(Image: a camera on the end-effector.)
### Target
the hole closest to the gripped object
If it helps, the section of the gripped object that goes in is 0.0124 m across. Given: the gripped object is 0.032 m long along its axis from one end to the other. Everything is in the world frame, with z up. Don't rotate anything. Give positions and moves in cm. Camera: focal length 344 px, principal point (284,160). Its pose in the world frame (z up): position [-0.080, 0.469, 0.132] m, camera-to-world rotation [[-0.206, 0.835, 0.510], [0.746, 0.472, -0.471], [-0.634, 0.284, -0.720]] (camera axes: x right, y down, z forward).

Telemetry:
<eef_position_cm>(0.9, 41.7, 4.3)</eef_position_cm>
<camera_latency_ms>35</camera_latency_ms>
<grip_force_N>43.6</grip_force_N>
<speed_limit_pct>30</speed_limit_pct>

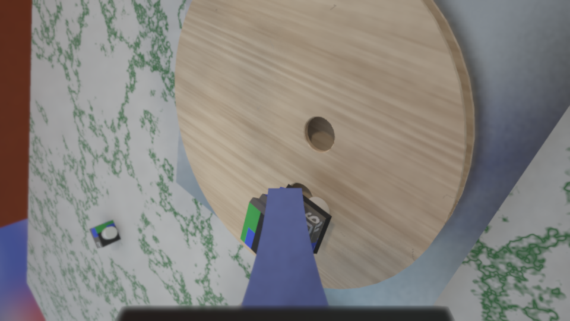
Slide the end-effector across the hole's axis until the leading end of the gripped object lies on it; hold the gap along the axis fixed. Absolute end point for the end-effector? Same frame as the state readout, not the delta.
(1.0, 40.6, 4.3)
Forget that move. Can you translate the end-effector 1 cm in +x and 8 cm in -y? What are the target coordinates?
(1.9, 33.7, 4.3)
